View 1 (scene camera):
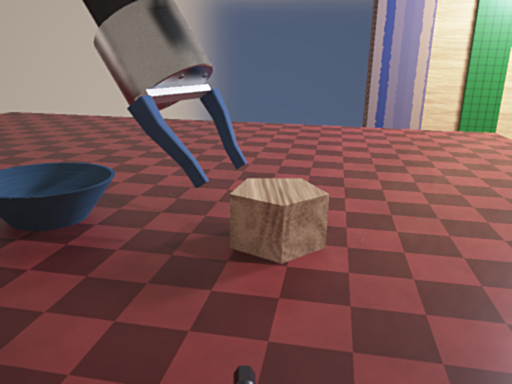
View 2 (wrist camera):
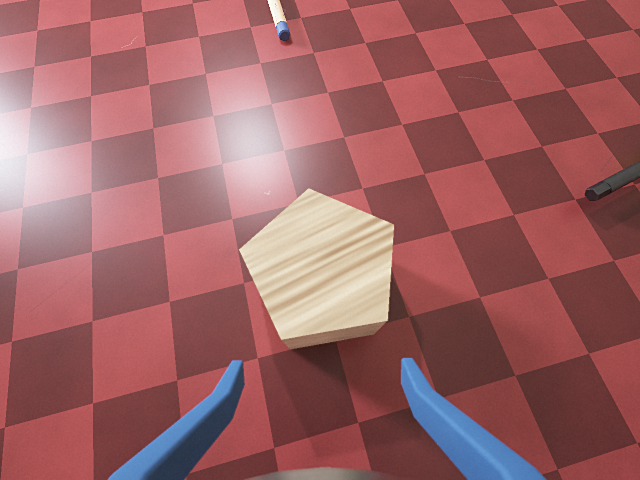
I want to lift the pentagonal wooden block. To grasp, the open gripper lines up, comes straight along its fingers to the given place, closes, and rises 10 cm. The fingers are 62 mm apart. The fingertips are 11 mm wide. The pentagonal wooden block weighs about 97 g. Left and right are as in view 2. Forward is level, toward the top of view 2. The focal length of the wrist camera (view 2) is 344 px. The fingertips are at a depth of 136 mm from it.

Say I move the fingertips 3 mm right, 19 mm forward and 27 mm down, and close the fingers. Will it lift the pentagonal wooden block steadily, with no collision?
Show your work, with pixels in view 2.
Open fingertips: [265, 334] and [392, 332]
Their height above the table: 22 mm
Way in: clear.
The fingers overlap it by 16 mm from their tips.
Width at the pads: 50 mm
Once gripped, the pads press on it about 20° from head-on.
Weight: about 97 g
Center of mass: [322, 274]
The pads can hold that.
Answer: Yes.
